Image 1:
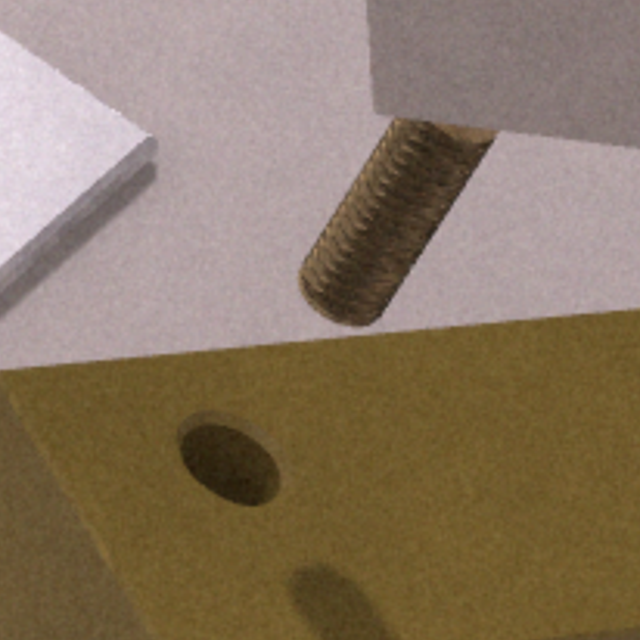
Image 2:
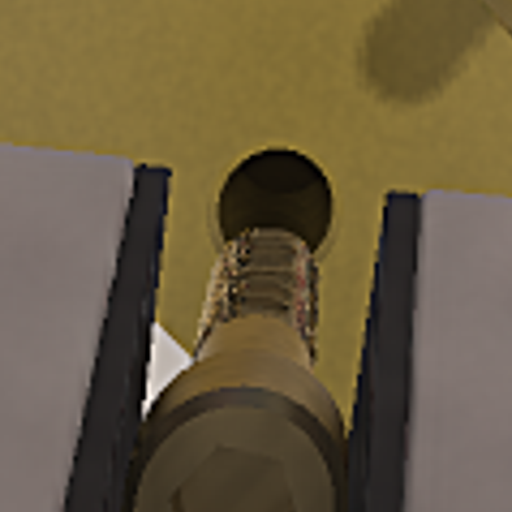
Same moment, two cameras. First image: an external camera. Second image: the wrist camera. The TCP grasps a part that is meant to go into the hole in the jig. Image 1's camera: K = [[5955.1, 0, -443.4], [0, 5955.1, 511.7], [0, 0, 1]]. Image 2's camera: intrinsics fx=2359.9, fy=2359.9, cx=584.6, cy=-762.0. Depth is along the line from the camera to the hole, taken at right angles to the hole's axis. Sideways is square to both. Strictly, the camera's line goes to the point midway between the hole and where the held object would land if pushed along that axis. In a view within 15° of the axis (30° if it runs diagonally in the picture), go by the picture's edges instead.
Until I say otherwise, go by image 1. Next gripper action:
It's lined up and straight, so guide it straight in.
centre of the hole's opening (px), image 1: (235, 458)
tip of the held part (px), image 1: (338, 295)
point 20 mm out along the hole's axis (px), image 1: (371, 244)
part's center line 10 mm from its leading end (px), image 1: (409, 184)
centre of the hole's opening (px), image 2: (275, 211)
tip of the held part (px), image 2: (265, 281)
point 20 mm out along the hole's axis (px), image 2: (262, 305)
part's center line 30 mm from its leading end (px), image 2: (239, 478)
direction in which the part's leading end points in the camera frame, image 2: [-0.10, 0.16, 0.98]
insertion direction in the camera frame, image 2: [-0.10, 0.16, 0.98]
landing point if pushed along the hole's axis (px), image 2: (274, 212)
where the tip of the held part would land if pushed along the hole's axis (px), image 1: (234, 458)
